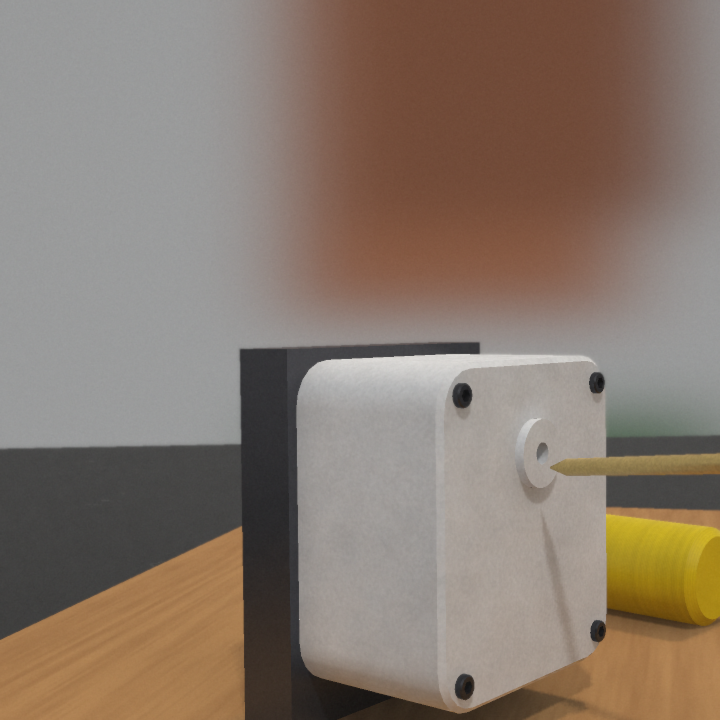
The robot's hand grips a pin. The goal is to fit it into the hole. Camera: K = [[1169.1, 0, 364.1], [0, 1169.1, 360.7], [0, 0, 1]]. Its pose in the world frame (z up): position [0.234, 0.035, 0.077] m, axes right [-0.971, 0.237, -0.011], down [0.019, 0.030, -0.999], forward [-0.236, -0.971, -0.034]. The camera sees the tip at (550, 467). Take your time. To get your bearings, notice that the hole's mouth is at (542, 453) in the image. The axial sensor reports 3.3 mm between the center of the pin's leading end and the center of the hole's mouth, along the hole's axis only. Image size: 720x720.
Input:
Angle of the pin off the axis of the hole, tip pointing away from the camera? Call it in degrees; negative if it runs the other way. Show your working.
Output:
If it were straight, the pin would be seen about 59° from end-on
It's seen about 40° from end-on
Its rear end leans 59 - 40 = 19° closer to the camera, so its tip points farther from the camera
Final answer: 19

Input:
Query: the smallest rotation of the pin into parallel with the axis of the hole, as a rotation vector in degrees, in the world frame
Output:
[-5, -4, 18]

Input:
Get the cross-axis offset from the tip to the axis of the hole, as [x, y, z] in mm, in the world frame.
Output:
[-2.0, -1.4, 2.2]

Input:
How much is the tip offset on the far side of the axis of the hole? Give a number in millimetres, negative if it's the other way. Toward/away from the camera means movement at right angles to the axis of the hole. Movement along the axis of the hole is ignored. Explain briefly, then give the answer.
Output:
Tip at (550, 467), hole at (542, 453)
Gap along the axis ≈ 3.3 mm
Pushed straight in, it lands at (535, 466)
Its miss has a component of 6.1 px closer to the camera
Scale that way ≈ 2.91 px/mm
Offset = 6.1 / 2.91 = 2.1 mm
Final answer: -2.1
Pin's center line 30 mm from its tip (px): (673, 464)
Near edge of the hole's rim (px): (536, 452)
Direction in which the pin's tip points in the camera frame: [-0.51, 0.09, 0.85]
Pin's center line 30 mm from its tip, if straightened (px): (708, 481)
